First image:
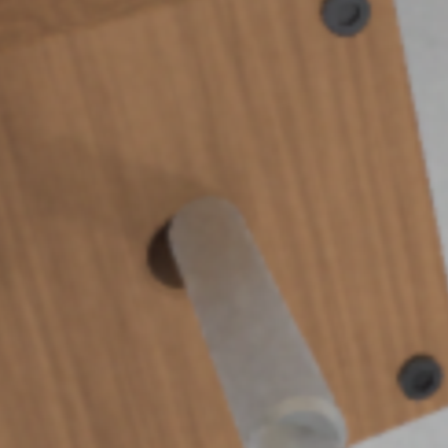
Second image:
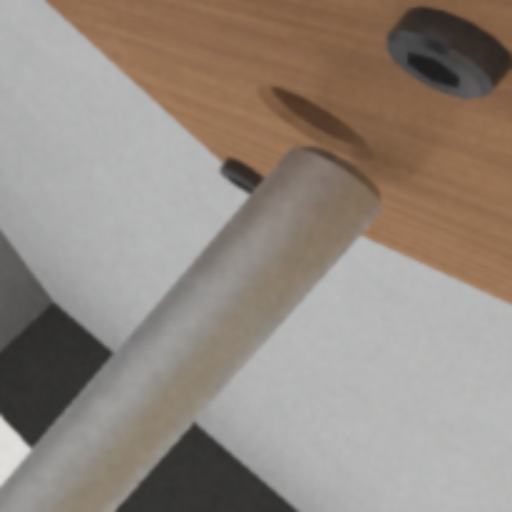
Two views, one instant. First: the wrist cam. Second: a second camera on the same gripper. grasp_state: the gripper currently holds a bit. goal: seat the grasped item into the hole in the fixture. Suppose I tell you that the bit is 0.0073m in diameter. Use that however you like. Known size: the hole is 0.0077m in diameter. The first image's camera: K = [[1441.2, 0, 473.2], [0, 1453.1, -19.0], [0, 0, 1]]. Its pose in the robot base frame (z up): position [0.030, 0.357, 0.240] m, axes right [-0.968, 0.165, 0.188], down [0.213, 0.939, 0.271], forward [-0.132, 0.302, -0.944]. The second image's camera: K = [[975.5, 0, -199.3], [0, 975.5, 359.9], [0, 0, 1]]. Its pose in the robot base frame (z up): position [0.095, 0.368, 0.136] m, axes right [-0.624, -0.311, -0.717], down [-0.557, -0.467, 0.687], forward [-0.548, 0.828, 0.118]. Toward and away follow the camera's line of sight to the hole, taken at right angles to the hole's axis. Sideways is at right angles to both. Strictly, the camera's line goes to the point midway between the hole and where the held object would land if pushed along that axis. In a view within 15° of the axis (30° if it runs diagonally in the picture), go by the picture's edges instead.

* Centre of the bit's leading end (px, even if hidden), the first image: (205, 229)
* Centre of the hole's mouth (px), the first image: (186, 255)
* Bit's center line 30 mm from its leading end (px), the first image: (267, 372)
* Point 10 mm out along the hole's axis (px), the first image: (209, 296)
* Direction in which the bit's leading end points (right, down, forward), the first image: [-0.33, -0.22, 0.92]
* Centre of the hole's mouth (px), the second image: (313, 122)
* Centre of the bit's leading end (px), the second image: (341, 172)
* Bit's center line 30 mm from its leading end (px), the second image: (55, 499)
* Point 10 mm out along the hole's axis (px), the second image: (217, 240)
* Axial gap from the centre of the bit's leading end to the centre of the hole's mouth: 2 mm
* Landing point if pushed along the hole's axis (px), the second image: (360, 150)
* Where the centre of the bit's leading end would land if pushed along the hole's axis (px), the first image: (201, 222)
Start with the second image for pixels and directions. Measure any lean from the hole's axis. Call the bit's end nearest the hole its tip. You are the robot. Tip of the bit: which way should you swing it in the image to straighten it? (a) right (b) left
b
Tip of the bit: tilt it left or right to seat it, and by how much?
Left by 2°
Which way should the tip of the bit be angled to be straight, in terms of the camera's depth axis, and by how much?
Toward the camera, 3°
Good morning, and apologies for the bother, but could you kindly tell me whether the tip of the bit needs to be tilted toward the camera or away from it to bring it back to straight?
Toward
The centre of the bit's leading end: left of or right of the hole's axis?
Right
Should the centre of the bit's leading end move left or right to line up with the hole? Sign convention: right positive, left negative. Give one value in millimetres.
-4
